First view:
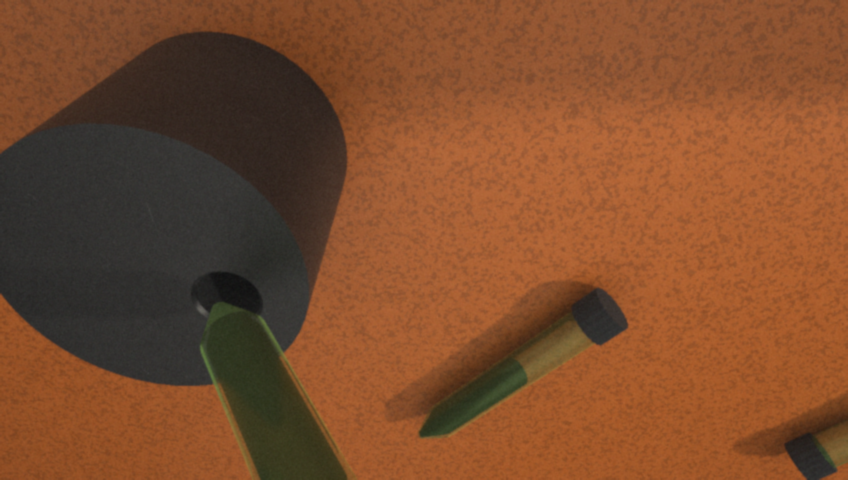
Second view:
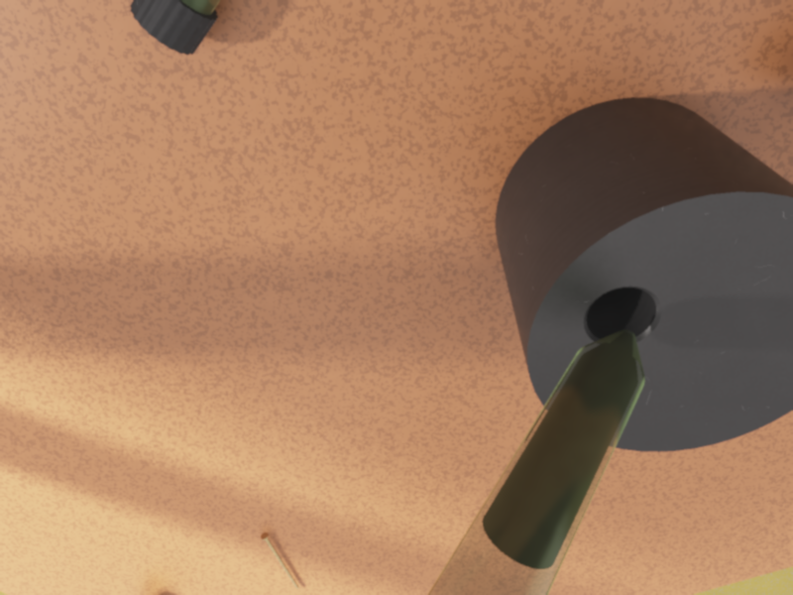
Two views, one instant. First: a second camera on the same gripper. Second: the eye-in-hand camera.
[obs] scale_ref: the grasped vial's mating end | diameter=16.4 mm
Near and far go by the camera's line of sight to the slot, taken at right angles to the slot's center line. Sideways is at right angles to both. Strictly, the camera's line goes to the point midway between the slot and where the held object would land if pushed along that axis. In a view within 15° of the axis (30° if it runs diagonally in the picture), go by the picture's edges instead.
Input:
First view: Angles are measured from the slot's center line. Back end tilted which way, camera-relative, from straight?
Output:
Toward the camera.
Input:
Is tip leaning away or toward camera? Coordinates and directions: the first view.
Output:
away
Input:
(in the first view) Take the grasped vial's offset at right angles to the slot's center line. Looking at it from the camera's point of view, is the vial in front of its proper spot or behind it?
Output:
front
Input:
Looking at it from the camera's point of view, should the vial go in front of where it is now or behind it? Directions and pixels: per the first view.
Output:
behind
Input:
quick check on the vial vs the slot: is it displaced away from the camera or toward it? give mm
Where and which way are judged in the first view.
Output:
toward the camera, 1.5 mm
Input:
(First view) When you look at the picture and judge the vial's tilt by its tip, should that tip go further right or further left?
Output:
The tip should go further right.
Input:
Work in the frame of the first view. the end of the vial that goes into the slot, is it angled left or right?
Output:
left
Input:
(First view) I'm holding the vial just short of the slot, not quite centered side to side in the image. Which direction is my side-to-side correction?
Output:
Rightward.
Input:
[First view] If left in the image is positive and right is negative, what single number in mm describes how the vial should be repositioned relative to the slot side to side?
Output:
-0.8 mm
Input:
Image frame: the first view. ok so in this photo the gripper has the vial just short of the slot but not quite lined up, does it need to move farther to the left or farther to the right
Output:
farther to the right
